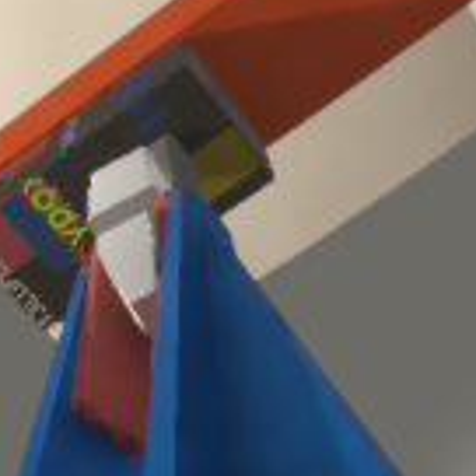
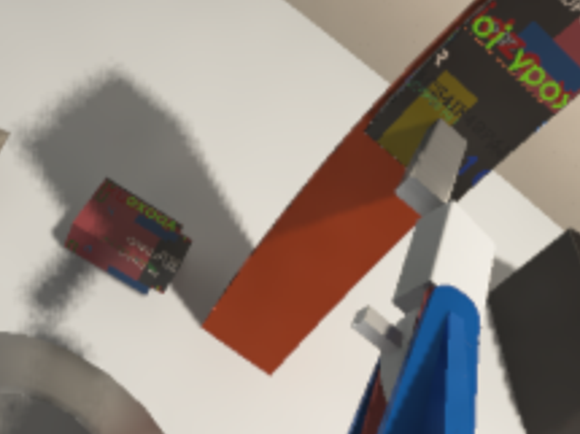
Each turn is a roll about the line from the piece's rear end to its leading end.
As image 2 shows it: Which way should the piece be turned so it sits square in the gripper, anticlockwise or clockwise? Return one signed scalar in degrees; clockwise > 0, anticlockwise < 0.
-15
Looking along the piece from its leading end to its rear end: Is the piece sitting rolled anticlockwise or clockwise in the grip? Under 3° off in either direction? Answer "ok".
Anticlockwise
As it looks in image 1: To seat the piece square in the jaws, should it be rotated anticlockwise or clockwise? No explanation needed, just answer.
Anticlockwise
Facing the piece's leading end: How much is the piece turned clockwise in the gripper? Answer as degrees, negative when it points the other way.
-15
